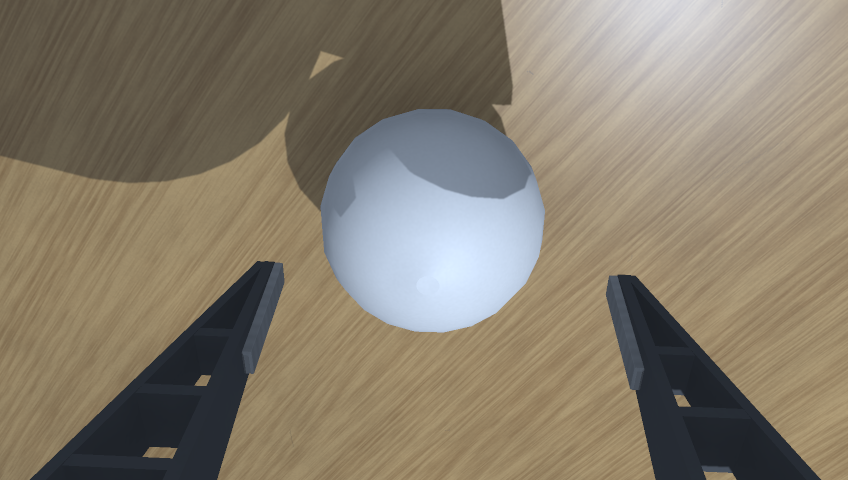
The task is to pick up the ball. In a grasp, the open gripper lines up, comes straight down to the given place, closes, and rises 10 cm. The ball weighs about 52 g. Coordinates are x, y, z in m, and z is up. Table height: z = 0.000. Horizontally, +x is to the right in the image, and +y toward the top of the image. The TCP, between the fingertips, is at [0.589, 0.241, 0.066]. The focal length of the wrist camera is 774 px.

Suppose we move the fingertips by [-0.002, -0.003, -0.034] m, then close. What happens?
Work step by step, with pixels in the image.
Open fingertips: [306, 199] and [576, 208]
Their height above the table: 0.032 m
Way in: clear.
The fingers overlap it by 0.022 m from their tips.
Width at the pads: 0.051 m
Once gripped, the pads press on it about 20° from head-on.
Weight: about 52 g
Center of mass: [432, 220], 0.008 m horizontally from the middle of where it's gripped
The pads can hold that.
Answer: It's held firmly, and lifts cleanly.

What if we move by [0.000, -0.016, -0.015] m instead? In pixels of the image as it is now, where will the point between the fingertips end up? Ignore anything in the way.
[445, 297]

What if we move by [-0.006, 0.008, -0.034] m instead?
[422, 164]

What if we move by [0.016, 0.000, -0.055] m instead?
[512, 157]

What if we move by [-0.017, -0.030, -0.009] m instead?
[367, 361]

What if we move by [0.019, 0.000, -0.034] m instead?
[528, 197]

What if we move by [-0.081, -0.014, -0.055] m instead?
[151, 197]

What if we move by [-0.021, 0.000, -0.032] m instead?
[355, 197]
